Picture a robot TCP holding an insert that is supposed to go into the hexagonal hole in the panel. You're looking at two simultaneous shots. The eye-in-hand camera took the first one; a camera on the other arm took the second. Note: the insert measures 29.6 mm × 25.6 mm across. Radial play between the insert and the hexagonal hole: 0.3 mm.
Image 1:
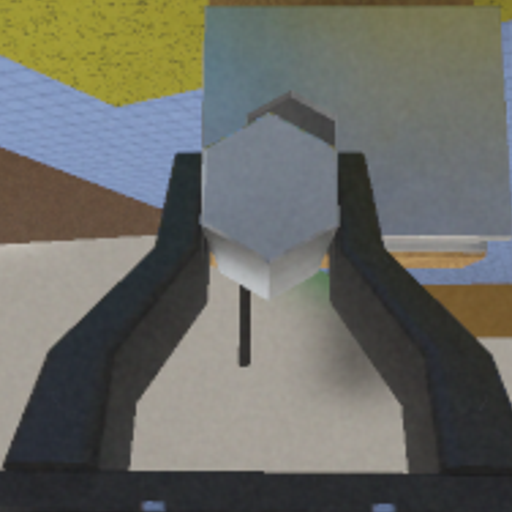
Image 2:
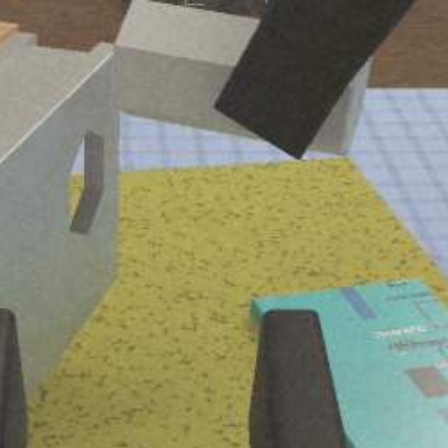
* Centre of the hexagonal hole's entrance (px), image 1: (291, 139)
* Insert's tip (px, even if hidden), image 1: (268, 246)
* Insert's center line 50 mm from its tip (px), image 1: (269, 196)
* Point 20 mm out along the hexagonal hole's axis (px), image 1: (294, 116)
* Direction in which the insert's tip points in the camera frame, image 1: [0.01, 0.23, 0.97]
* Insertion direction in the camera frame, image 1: [0.01, 0.18, 0.98]
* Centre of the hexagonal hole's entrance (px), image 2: (87, 183)
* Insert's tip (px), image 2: (128, 57)
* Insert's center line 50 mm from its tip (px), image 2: (324, 93)
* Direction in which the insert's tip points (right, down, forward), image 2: [-0.94, -0.24, 0.23]
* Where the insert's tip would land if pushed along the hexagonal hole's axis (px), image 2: (95, 53)
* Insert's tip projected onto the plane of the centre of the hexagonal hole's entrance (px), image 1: (268, 250)

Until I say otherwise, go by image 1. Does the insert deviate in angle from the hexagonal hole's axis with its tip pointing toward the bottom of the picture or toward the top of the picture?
Down

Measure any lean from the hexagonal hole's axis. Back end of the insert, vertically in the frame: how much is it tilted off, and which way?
2.8°, up

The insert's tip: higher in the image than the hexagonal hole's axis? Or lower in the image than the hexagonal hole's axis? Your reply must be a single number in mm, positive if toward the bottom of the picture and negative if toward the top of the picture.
+32.6

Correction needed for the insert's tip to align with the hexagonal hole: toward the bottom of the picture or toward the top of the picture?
Up
